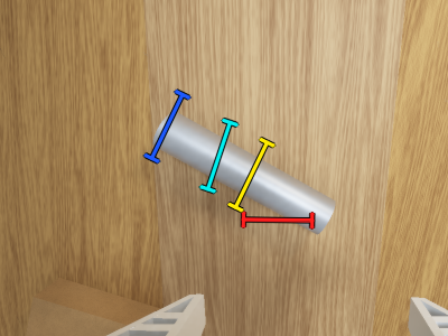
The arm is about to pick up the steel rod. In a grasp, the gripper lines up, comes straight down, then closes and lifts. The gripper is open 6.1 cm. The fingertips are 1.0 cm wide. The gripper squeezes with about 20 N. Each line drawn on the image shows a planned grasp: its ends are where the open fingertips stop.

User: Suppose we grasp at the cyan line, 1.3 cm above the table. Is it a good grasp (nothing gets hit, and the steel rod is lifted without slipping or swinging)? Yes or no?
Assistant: No
